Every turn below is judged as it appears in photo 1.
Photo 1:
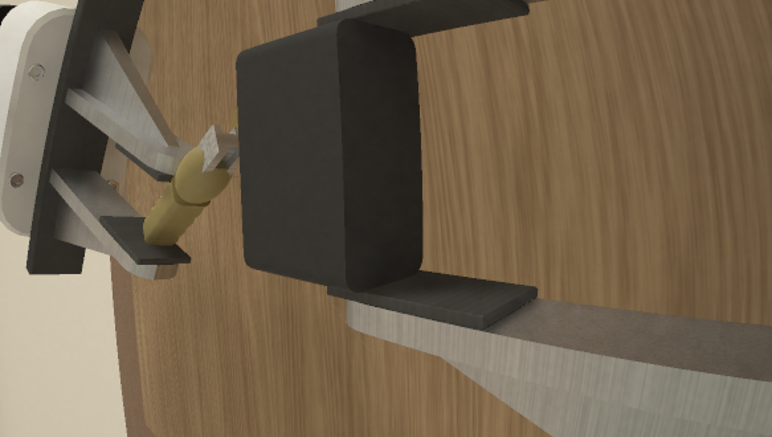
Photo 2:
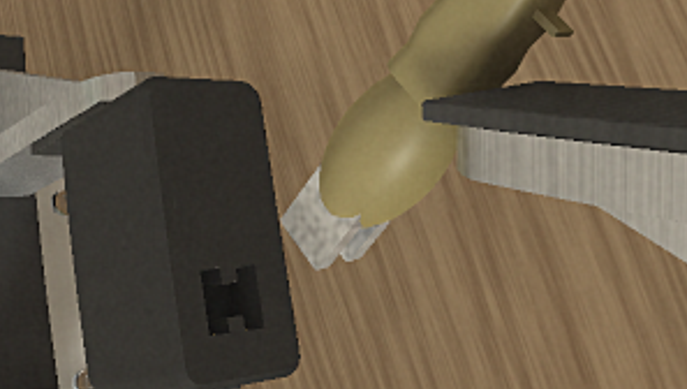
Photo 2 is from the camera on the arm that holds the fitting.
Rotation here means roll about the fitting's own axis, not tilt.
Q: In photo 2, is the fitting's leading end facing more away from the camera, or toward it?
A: away
